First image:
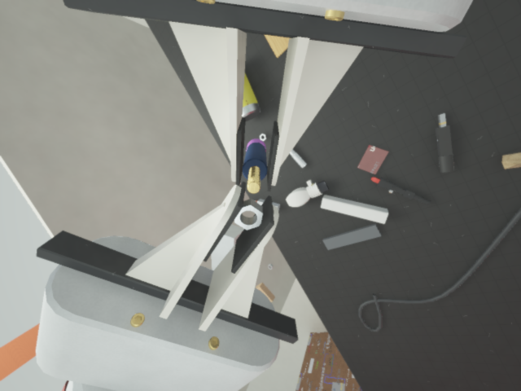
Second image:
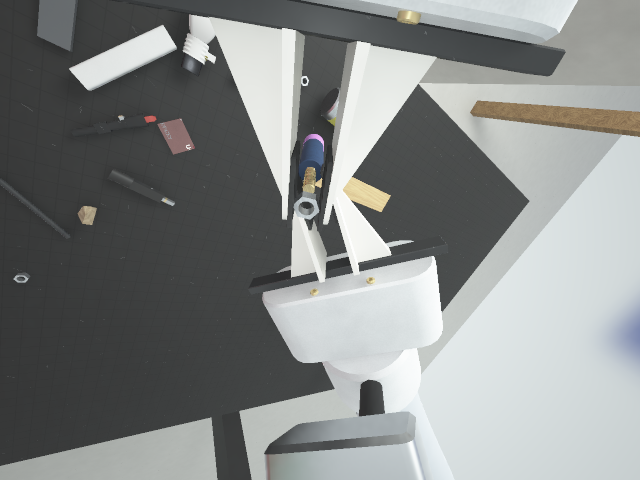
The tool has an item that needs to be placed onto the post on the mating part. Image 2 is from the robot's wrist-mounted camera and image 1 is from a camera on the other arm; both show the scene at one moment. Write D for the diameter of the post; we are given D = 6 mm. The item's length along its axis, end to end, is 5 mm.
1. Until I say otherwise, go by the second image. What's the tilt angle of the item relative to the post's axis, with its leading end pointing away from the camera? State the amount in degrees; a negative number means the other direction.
0
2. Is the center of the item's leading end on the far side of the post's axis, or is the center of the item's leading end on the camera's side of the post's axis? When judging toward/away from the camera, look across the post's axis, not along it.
Camera's side
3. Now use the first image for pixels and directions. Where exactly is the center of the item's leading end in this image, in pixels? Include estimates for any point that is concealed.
(249, 210)
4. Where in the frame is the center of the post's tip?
(253, 187)
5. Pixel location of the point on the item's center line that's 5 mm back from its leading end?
(248, 217)
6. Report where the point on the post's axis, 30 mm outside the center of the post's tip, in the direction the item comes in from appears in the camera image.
(250, 229)
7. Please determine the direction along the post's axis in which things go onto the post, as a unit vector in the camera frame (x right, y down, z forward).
[0.00, -0.47, 0.88]
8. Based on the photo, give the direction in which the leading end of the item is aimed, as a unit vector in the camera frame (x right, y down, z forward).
[0.00, -0.47, 0.88]
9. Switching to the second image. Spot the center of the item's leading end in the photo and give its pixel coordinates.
(307, 202)
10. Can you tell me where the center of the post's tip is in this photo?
(308, 189)
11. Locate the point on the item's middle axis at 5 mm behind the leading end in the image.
(306, 208)
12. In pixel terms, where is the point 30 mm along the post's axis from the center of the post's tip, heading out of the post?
(304, 226)
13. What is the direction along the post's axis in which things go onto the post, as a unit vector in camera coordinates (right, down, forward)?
[0.02, -0.62, 0.78]
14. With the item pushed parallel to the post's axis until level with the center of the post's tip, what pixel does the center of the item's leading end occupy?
(309, 185)
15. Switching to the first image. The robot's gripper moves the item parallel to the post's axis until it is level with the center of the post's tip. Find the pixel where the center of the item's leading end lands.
(251, 191)
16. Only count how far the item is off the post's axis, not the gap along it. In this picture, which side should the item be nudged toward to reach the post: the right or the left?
It should be nudged toward the right.
